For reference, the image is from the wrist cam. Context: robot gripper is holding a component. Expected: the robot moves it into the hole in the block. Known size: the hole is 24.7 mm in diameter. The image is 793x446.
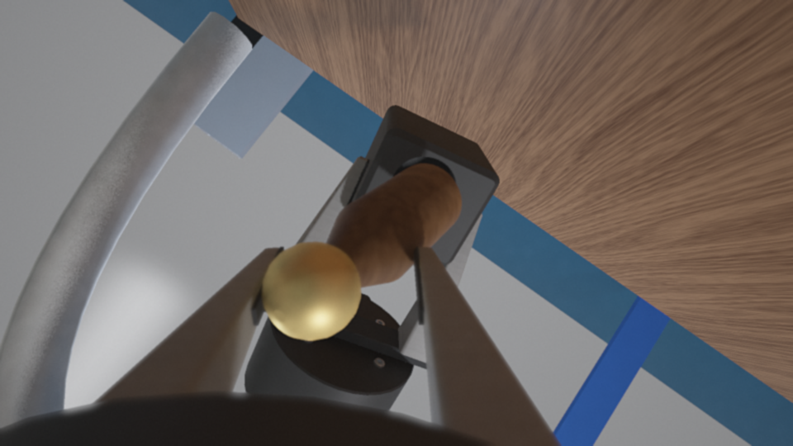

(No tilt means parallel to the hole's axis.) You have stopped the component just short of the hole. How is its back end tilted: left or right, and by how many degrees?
Left, 28.3°

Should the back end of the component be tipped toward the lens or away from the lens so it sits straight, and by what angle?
Away from the lens, 6.4°

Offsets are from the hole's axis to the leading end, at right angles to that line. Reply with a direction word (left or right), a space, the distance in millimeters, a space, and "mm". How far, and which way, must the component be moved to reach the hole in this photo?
left 1.0 mm

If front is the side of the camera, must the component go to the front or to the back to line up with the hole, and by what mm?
To the back, 3.5 mm.

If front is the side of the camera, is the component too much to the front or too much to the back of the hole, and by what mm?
Too much to the front, 3.5 mm.

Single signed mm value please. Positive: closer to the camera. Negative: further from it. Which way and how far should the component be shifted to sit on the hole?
-3.5
